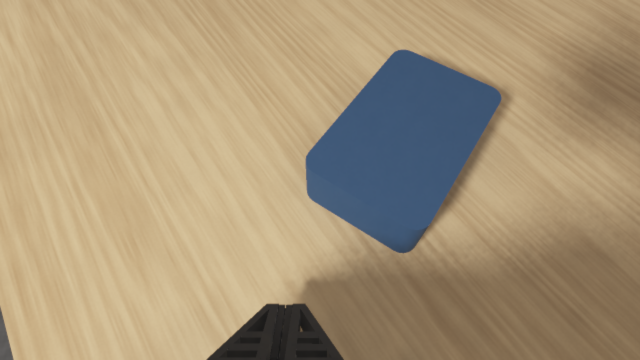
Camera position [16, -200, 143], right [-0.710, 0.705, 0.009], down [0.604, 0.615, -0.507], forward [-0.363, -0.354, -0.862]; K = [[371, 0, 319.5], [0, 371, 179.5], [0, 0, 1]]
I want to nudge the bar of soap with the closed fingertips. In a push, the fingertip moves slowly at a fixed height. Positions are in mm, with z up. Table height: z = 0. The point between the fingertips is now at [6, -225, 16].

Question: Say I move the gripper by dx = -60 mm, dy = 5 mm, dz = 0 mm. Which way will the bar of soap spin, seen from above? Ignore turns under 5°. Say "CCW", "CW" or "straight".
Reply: CCW

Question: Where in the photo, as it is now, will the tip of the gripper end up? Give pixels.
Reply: [410, 206]

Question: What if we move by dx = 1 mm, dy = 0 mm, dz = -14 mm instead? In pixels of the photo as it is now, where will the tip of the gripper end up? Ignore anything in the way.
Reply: [286, 320]

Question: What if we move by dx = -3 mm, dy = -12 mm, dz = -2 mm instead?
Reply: [270, 278]

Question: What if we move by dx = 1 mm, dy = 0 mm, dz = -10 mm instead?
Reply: [285, 317]

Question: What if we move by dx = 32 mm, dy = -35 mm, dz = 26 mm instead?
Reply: [103, 282]
